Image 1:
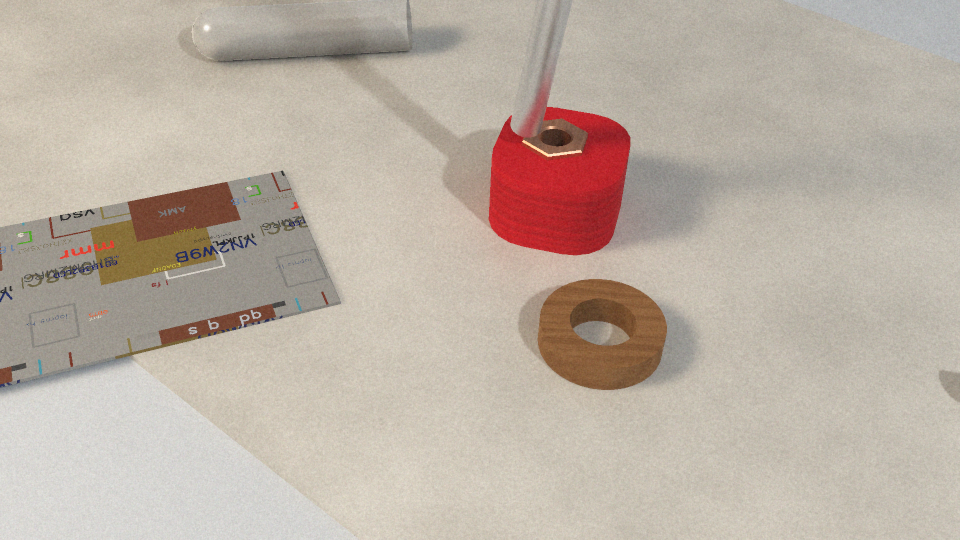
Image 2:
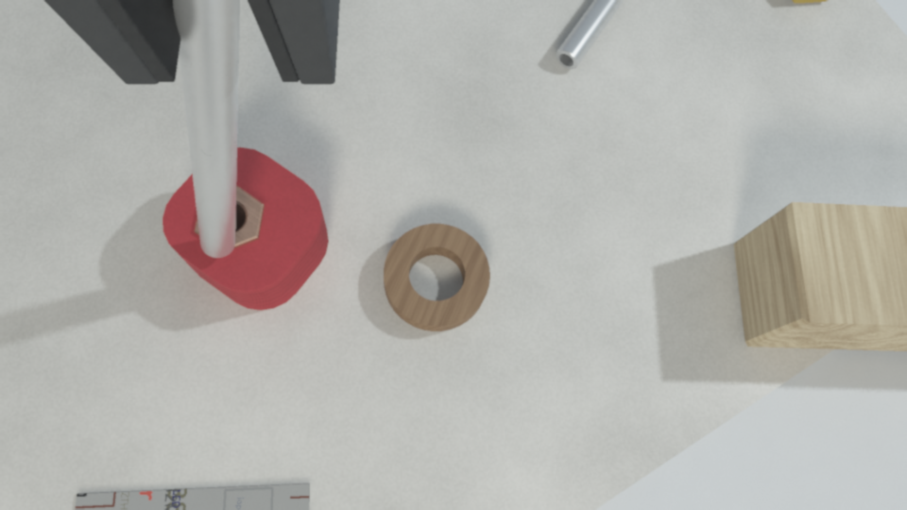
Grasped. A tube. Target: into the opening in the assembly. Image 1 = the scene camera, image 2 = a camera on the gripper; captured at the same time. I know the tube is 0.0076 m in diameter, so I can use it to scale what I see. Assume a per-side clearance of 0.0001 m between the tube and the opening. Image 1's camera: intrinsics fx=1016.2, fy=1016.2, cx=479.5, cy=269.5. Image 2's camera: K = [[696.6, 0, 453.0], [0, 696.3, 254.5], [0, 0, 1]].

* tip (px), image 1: [525, 126]
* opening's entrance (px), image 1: [555, 136]
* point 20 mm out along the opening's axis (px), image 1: [562, 64]
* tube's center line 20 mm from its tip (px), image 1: [540, 63]
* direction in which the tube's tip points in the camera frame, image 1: [-0.13, 0.60, 0.79]
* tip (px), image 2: [217, 242]
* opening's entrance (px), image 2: [228, 216]
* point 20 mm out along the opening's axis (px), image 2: [207, 182]
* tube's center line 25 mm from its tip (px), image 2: [215, 199]
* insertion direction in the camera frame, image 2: [-0.08, 0.31, 0.95]
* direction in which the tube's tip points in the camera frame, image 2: [-0.29, 0.32, 0.90]
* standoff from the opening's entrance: 3.8 mm
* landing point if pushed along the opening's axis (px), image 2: [221, 247]
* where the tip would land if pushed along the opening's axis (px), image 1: [524, 139]

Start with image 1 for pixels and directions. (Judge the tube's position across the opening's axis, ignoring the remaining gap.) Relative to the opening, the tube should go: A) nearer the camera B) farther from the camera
B

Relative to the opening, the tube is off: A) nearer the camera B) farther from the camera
A

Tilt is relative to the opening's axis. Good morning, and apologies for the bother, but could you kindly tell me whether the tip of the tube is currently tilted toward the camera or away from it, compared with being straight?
Away

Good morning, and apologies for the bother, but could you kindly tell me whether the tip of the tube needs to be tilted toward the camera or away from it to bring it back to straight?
Toward

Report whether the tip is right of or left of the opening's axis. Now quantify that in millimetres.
left, 7.4 mm

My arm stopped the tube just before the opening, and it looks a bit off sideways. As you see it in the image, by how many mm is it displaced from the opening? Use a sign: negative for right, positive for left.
+7.4 mm

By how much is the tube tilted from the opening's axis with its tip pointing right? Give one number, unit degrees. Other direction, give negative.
-6.4

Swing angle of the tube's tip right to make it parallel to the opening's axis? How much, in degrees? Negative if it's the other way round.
6.4

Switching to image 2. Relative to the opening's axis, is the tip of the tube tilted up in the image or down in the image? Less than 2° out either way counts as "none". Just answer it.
none

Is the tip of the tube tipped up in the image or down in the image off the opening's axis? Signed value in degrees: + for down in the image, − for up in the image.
1.4

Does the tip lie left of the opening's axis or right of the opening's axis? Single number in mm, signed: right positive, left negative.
-0.9

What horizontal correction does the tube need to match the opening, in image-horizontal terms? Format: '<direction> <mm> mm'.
right 0.9 mm
